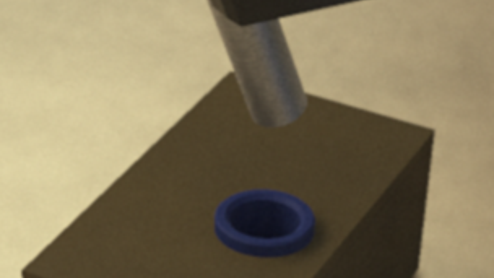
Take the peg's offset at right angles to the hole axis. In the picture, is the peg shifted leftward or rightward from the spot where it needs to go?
It's shifted rightward.
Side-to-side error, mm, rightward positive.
1 mm
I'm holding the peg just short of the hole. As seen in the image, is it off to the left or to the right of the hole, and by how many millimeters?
To the right, 1 mm
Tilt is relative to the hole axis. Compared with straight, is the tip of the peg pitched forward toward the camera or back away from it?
The tip is pitched back away from the camera.
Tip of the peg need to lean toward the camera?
Yes
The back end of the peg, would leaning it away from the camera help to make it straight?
Yes
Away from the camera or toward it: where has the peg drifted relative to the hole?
Toward it
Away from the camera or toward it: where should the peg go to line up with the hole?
Away from it
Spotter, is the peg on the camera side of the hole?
Yes
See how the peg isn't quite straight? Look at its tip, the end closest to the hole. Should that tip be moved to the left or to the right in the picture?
Left
